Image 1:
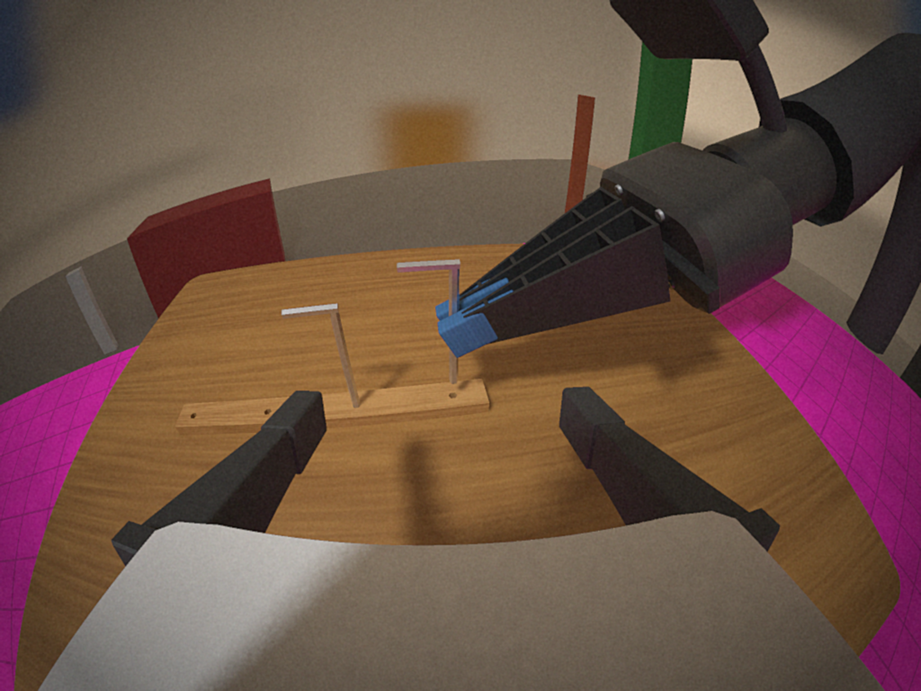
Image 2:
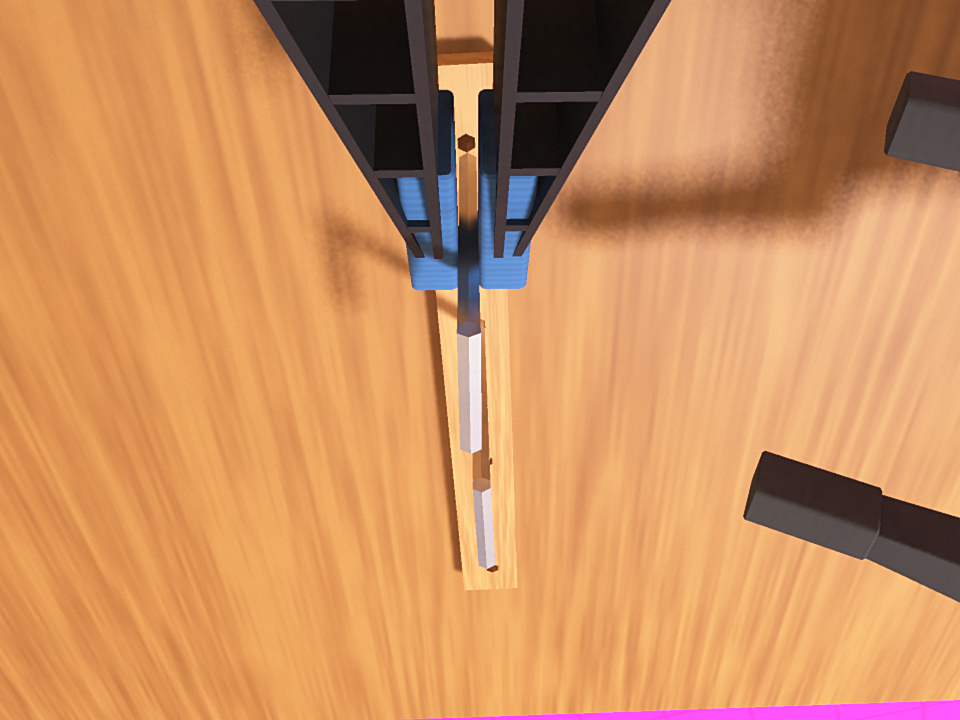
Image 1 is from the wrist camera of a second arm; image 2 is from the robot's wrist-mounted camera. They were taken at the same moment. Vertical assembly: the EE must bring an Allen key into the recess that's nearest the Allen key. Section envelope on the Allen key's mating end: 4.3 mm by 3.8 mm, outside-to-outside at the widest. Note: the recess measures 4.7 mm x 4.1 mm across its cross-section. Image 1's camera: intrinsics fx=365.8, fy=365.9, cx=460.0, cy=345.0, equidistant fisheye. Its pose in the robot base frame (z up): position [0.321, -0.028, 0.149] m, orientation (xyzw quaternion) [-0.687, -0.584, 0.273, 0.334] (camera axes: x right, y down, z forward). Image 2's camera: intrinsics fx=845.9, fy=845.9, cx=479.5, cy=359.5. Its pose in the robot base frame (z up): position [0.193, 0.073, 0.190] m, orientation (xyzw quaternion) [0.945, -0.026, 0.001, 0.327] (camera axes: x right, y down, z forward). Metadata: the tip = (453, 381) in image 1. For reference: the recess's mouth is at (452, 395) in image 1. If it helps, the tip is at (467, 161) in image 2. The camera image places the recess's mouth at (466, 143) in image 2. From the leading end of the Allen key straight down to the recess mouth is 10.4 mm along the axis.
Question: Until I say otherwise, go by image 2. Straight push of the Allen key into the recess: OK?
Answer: No. Roll the Allen key 2° anticlockwise, as seen from its tail end. Then guide it straight in.
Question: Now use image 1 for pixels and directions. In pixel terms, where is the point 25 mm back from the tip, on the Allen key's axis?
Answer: (453, 343)
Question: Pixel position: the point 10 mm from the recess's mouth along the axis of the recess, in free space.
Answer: (452, 382)
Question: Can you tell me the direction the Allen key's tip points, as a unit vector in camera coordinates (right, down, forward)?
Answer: [-0.01, 0.78, 0.62]
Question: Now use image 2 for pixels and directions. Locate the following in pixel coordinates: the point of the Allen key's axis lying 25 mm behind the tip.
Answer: (468, 216)
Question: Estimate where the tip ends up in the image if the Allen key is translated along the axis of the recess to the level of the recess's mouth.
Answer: (467, 141)
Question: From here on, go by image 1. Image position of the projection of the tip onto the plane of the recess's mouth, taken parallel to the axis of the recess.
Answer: (453, 395)
